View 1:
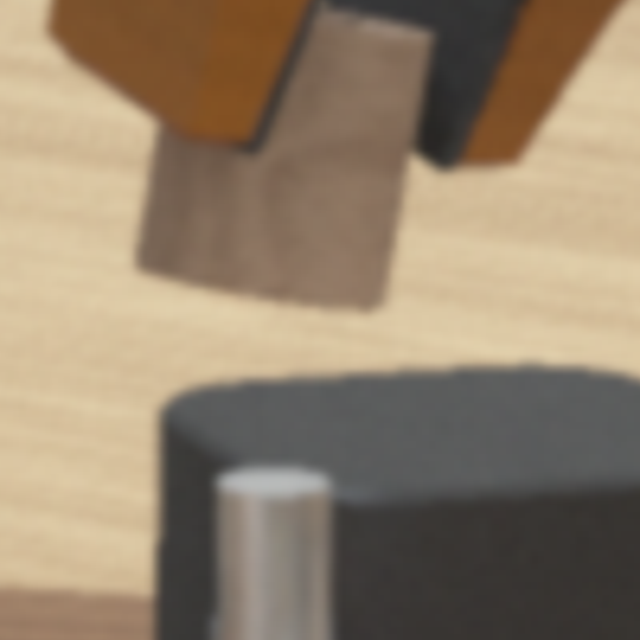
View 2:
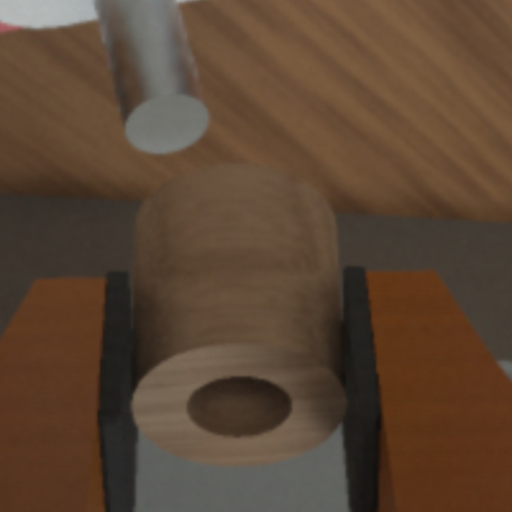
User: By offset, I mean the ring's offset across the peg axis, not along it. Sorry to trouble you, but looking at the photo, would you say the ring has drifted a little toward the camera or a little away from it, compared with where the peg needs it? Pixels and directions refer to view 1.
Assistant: toward

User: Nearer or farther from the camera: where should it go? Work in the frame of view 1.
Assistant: farther

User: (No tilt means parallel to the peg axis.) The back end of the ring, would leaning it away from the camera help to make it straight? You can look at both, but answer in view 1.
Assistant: No

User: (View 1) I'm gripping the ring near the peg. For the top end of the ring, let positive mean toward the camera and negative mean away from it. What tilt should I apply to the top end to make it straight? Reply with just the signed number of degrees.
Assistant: 6.9

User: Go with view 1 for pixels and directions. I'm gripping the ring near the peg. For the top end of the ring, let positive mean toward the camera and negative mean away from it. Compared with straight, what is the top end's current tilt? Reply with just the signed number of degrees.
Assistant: -6.9

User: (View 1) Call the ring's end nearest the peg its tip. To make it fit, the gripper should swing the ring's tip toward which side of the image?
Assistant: Right

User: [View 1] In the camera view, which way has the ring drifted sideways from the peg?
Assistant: To the left
